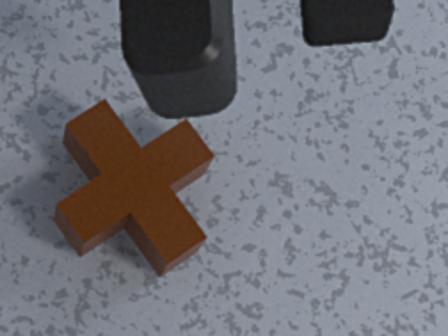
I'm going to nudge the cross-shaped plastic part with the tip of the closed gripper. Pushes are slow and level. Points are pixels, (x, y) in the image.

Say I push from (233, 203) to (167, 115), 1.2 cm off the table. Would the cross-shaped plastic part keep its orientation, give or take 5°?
No.
